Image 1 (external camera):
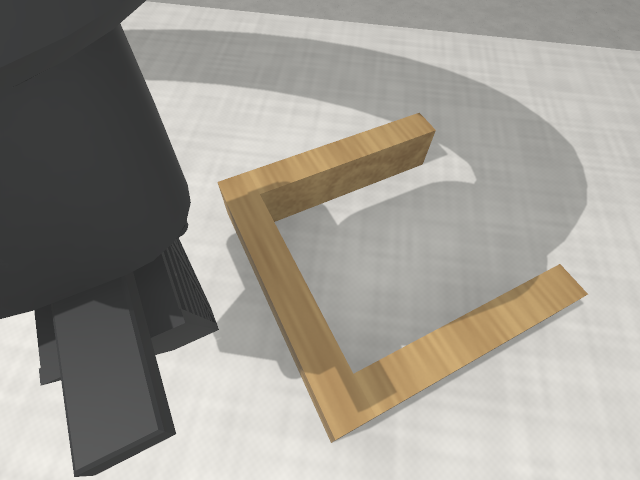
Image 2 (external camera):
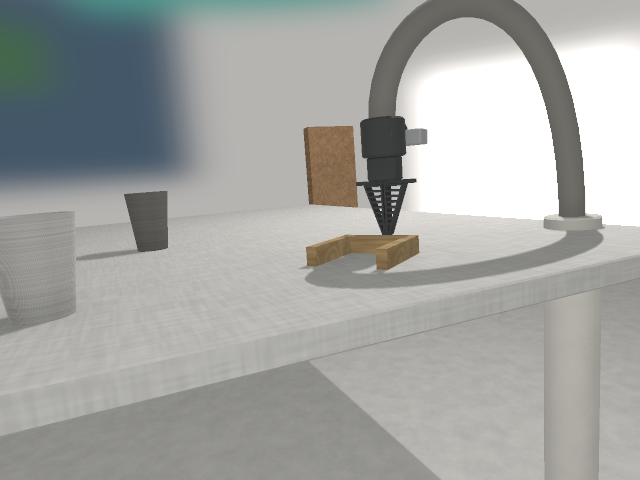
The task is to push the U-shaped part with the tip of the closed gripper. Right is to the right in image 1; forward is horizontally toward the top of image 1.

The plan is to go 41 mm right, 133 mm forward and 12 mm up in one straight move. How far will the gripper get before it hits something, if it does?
About 33 mm
